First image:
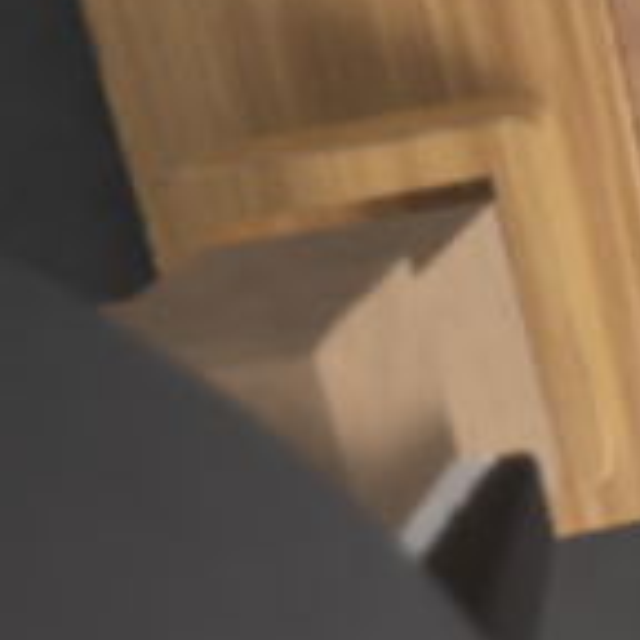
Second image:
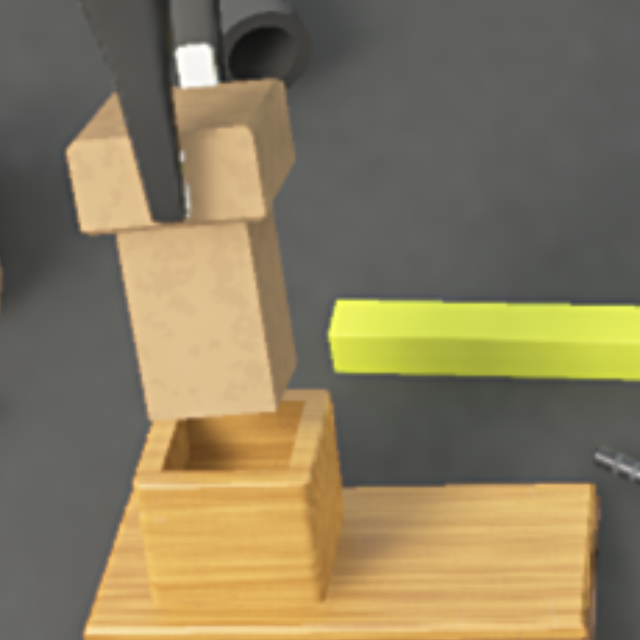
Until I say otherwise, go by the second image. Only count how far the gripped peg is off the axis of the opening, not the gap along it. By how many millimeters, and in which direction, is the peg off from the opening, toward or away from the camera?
1.2 mm toward the camera

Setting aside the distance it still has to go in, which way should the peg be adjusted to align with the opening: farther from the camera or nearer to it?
Farther

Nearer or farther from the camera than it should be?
nearer

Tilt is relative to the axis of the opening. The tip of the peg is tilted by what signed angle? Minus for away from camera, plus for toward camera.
+11°

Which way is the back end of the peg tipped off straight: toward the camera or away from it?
The back end is tipped away from the camera.

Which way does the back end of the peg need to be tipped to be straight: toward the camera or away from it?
The back end needs to be tipped toward the camera.
